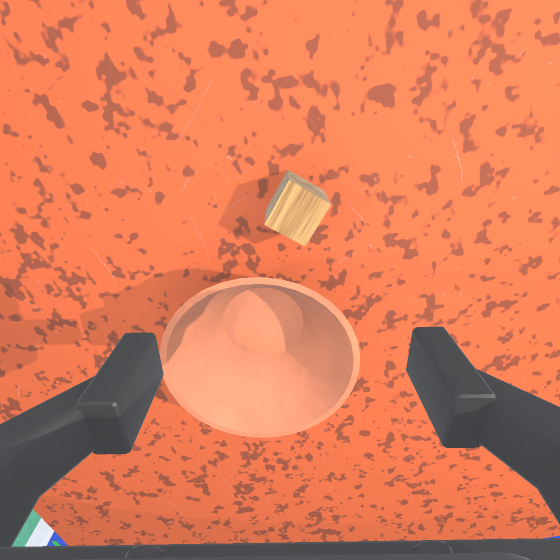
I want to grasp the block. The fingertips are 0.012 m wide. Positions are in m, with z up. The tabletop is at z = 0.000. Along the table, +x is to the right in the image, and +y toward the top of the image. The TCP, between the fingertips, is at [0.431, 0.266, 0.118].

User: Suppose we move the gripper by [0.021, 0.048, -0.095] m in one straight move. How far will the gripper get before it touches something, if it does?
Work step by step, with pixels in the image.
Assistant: Path of the gripper's tip: [284, 352] to [328, 138]
Height above the table: 0.118 m to 0.023 m
Nothing is in the way.
Answer: All the way
